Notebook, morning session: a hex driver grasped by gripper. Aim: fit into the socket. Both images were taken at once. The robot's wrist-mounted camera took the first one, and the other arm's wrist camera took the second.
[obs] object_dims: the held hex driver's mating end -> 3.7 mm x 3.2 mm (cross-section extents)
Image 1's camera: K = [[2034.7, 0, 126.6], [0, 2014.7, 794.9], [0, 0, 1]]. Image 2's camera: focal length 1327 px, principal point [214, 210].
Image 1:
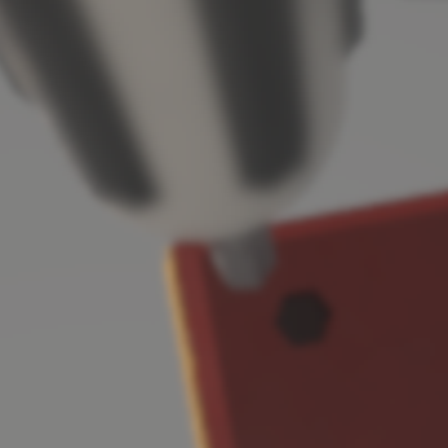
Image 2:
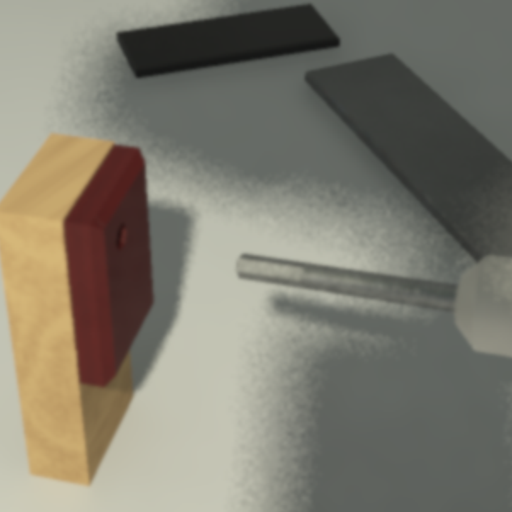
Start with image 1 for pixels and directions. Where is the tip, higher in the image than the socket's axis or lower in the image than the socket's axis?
higher
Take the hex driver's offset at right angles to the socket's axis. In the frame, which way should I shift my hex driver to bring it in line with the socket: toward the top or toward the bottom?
bottom
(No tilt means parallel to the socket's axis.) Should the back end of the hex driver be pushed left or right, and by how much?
Right, 7°
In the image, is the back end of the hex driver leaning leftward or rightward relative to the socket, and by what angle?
Leftward, 7°
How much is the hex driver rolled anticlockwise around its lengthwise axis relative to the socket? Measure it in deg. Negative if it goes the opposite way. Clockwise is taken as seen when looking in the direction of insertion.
-11
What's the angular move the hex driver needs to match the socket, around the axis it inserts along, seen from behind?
11 degrees counterclockwise
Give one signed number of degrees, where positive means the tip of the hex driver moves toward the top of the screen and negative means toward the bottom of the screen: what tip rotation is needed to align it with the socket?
4
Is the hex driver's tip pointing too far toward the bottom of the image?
Yes
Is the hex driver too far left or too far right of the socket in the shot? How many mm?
Left, 5 mm
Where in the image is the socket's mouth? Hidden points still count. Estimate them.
[304, 318]
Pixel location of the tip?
[246, 261]
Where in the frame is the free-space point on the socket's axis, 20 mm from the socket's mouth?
[332, 277]
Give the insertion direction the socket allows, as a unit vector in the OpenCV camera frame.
[0.00, -0.11, 0.99]
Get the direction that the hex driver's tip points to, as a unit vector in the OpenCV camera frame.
[0.12, -0.05, 0.99]
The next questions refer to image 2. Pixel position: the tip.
[239, 265]
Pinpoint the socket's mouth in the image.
[121, 236]
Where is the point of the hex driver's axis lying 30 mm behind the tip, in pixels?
[445, 297]
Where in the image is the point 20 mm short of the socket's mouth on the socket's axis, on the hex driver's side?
[249, 256]
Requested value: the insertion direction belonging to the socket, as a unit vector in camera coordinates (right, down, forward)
[-0.96, -0.14, 0.24]
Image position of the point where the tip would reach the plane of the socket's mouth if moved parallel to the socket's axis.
[109, 245]
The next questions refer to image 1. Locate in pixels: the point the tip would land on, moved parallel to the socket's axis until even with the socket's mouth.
[229, 304]
